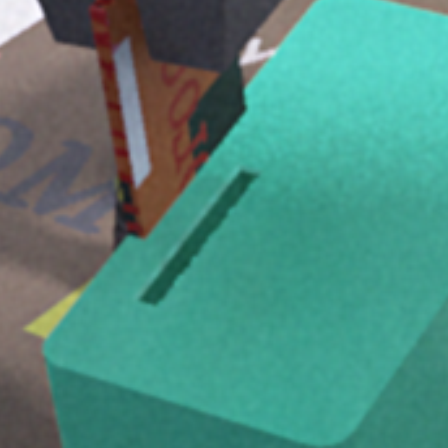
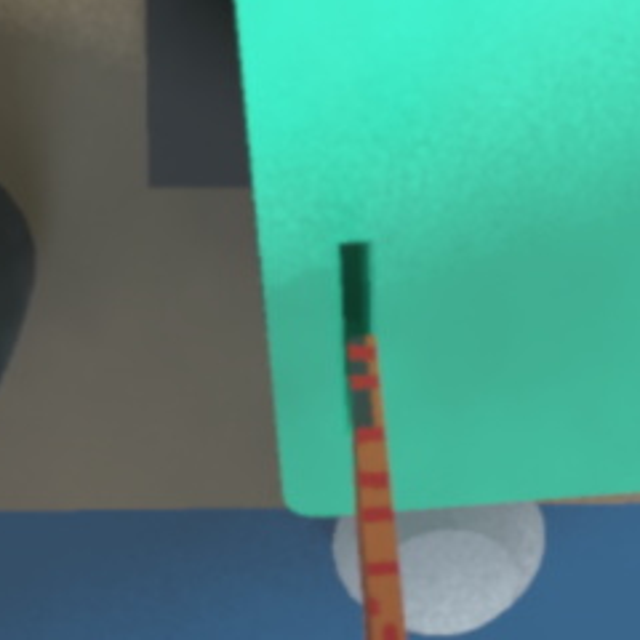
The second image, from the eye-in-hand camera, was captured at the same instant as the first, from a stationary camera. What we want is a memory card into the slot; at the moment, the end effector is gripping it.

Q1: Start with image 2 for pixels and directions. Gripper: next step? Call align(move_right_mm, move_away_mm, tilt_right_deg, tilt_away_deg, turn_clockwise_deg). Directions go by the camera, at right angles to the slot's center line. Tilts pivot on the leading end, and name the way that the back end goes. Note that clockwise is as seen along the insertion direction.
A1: align(0.1, 0.1, 0, 0, 0)
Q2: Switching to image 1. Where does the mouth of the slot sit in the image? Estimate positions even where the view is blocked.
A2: (198, 233)
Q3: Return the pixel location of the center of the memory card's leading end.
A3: (189, 173)
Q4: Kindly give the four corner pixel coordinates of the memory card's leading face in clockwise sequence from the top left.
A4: (231, 107), (247, 112), (145, 241), (128, 236)
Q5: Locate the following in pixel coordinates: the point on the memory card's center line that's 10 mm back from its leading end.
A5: (178, 104)
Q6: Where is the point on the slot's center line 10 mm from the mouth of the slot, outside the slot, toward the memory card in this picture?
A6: (188, 167)
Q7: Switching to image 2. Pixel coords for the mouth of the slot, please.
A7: (357, 343)
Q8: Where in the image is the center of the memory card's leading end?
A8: (364, 431)
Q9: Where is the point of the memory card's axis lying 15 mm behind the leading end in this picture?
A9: (380, 609)
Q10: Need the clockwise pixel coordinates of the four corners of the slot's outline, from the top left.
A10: (339, 246), (369, 244), (374, 429), (347, 431)
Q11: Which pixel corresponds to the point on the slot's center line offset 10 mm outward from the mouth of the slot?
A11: (366, 442)
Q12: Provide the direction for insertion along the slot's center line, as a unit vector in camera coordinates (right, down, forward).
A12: [-0.07, -0.59, 0.81]
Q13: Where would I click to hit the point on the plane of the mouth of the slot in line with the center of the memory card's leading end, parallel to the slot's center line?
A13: (356, 343)
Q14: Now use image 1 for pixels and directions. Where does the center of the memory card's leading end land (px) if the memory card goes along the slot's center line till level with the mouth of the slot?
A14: (198, 233)
